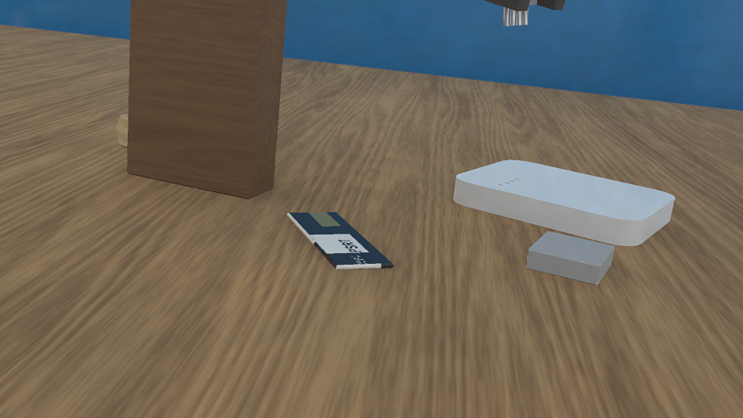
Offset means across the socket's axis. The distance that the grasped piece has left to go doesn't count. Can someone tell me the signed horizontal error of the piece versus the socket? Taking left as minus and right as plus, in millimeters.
-6.4 mm
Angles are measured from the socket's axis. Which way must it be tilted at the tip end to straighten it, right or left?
left
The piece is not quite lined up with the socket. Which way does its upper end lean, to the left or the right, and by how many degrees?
To the left, 6.4°
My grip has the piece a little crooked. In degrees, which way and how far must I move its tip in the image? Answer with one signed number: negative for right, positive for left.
6.4°
